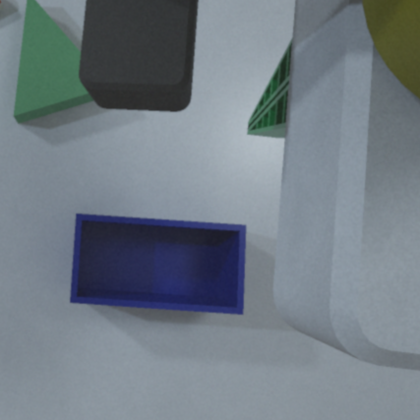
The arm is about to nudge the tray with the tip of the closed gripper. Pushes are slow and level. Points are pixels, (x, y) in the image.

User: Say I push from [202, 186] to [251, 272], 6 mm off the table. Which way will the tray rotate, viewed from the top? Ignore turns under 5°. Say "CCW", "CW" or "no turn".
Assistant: CW
